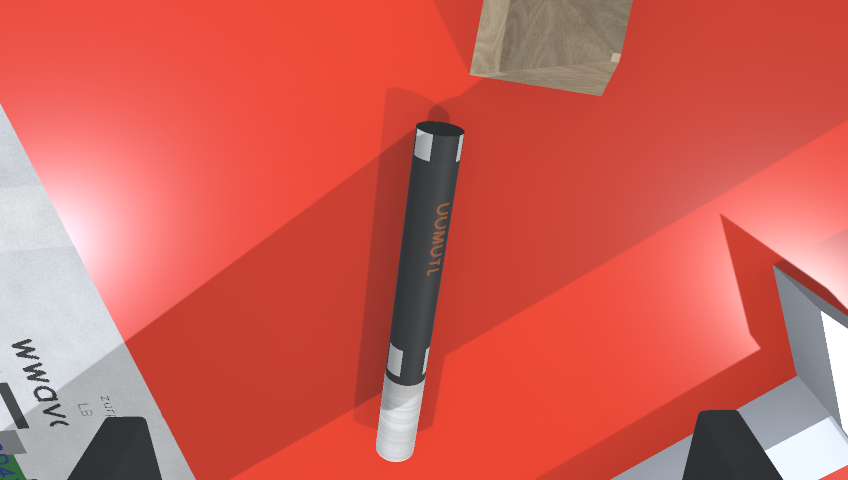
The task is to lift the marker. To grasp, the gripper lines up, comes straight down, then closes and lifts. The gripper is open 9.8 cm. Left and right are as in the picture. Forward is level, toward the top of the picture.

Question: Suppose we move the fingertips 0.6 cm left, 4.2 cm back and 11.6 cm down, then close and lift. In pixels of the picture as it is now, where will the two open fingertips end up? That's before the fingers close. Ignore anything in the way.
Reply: [277, 313] and [533, 310]

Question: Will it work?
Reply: Yes.

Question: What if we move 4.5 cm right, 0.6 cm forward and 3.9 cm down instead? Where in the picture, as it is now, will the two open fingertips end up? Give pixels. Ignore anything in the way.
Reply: [407, 321] and [818, 317]

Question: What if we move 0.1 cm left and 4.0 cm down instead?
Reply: [215, 340] and [617, 335]

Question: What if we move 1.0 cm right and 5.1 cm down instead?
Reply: [270, 314] and [648, 311]
